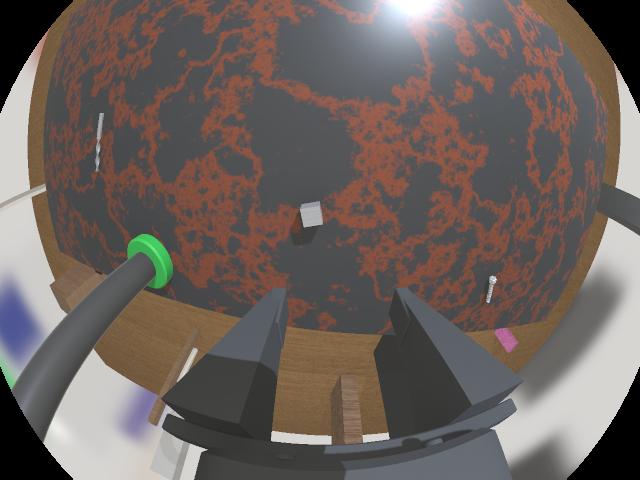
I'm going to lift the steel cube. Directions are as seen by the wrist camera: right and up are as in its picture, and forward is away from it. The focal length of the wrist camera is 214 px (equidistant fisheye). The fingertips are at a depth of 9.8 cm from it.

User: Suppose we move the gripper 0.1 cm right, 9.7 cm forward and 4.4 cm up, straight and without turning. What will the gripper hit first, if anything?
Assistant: Nothing

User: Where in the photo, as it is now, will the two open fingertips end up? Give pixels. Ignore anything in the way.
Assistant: [304, 224] and [358, 225]
